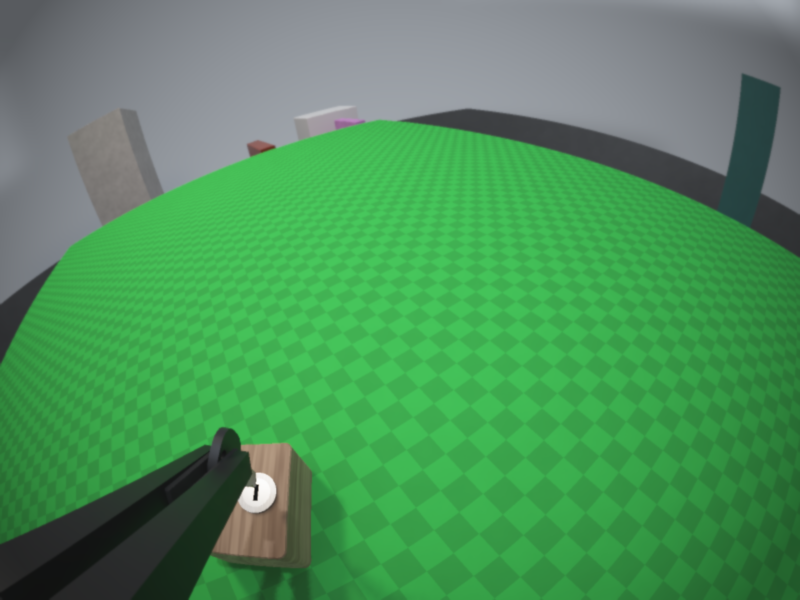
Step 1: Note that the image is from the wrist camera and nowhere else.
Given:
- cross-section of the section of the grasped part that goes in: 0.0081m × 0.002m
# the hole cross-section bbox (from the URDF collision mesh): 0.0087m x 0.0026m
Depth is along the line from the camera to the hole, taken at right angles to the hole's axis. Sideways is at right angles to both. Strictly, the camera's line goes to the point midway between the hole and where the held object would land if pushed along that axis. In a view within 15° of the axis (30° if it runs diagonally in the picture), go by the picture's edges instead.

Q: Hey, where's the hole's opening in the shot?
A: (256, 492)

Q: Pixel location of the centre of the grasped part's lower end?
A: (254, 482)

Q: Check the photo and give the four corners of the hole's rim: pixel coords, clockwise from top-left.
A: (254, 483), (259, 483), (257, 501), (252, 501)

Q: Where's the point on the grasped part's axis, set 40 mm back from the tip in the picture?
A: (222, 457)

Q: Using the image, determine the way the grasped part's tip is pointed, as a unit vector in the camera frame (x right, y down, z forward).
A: [-0.13, 0.67, 0.73]

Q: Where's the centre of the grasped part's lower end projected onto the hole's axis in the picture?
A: (241, 481)

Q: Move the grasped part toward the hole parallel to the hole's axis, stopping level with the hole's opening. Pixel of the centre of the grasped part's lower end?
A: (268, 493)

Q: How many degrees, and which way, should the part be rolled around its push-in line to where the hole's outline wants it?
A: 6° counterclockwise.

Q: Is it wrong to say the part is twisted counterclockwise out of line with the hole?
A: Yes

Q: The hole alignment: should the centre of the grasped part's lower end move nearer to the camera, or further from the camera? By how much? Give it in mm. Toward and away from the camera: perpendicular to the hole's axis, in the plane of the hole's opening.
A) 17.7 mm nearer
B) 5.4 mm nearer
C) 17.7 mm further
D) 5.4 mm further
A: D

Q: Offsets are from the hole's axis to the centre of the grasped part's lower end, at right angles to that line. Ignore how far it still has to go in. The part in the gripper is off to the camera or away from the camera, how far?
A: To the camera, 5.4 mm.

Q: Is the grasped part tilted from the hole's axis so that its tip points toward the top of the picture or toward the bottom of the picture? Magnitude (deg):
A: up, 1 degree

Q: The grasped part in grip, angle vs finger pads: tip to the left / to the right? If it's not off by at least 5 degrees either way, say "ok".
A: left

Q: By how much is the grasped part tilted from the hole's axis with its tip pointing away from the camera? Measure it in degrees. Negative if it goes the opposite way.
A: 17

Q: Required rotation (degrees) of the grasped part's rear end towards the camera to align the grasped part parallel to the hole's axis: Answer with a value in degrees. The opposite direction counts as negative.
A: -17
